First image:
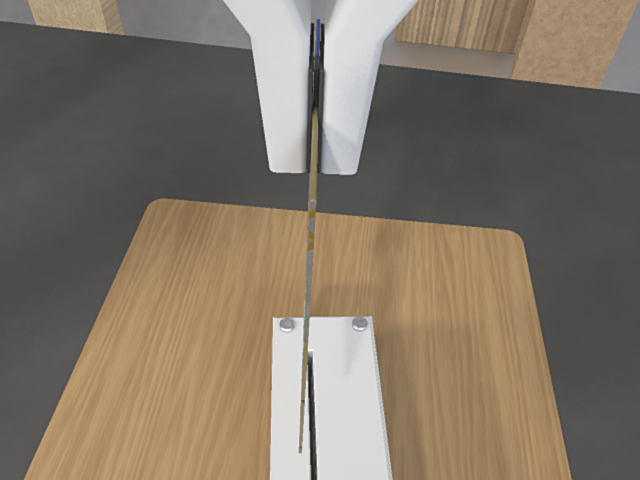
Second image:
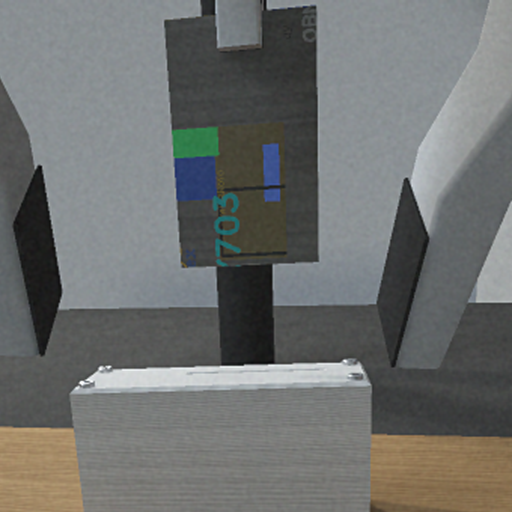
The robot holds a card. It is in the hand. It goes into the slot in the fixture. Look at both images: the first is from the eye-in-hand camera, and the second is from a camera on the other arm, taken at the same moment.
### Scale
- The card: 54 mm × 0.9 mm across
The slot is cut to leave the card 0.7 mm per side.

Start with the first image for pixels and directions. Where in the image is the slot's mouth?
(312, 420)
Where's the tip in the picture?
(303, 359)
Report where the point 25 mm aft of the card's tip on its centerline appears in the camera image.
(306, 306)
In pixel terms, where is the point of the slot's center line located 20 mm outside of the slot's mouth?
(313, 392)
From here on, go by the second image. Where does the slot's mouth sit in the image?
(255, 371)
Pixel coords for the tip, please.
(249, 265)
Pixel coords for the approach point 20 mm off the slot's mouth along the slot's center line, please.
(253, 321)
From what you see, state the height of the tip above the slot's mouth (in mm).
41
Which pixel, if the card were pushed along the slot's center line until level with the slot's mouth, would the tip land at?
(253, 369)
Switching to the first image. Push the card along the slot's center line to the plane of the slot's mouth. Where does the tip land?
(302, 423)
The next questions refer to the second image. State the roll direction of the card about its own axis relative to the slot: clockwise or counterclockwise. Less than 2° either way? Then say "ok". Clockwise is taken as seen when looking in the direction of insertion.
Clockwise
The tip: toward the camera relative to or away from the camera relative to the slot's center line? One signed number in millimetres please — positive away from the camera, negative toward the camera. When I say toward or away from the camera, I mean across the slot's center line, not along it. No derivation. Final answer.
3
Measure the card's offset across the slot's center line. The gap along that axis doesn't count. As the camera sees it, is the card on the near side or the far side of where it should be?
the far side
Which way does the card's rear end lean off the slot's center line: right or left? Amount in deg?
0°
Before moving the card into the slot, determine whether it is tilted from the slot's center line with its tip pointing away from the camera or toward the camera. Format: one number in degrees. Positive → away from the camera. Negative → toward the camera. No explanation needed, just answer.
1
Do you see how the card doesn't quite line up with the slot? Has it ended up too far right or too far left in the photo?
It's ended up too far left.
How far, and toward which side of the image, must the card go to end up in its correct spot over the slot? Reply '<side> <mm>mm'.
right 1mm
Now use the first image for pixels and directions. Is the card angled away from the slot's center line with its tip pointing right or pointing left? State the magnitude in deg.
1° left
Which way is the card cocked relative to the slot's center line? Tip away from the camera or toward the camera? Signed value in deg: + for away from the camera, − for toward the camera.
0
